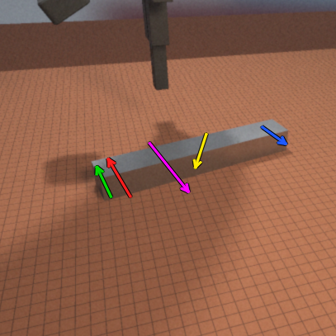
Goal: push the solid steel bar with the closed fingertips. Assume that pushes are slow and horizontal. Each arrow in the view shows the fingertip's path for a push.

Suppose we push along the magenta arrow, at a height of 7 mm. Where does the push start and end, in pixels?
From (149, 143) to (188, 191)

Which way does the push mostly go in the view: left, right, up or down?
down

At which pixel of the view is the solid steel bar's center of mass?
(198, 155)

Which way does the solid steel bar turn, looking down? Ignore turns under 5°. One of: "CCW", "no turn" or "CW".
CCW
